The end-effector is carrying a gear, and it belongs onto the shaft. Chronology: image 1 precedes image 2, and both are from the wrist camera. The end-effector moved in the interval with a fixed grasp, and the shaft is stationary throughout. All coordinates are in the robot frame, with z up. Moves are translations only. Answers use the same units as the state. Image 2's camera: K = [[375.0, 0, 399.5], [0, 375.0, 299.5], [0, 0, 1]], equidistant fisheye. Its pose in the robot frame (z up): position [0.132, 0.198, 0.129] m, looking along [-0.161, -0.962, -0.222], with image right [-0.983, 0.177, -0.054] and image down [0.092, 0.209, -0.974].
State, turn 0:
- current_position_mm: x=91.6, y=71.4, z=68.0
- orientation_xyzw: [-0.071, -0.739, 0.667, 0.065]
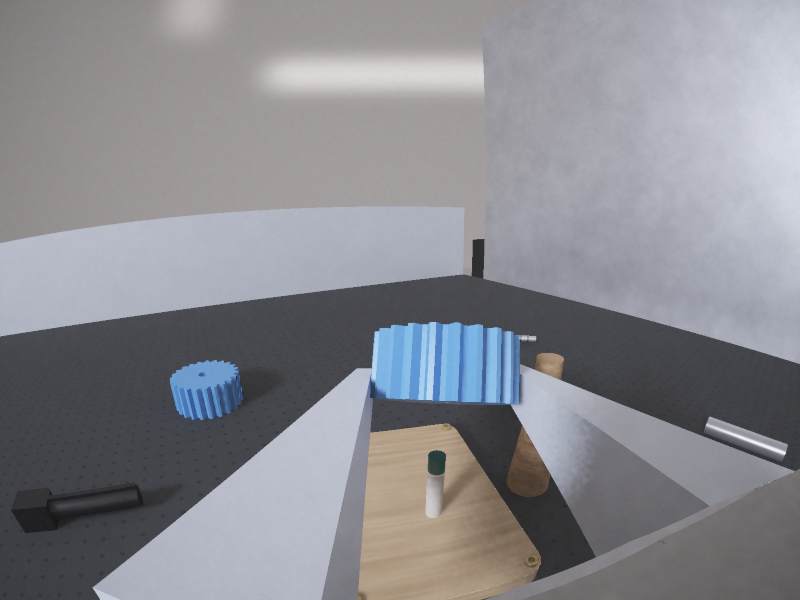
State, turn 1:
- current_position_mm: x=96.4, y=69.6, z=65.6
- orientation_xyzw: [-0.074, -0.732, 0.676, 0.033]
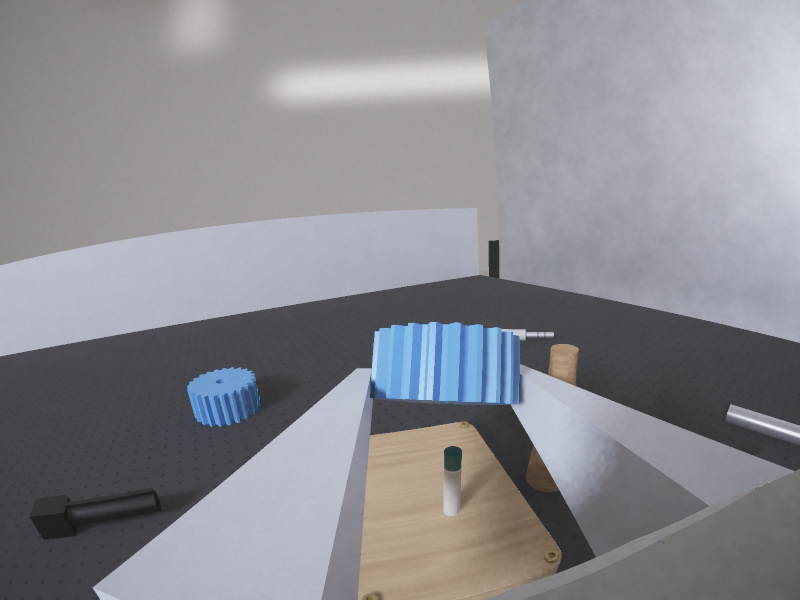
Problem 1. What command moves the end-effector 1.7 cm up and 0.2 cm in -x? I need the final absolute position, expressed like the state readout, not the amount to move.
x=94.4, y=69.6, z=82.6
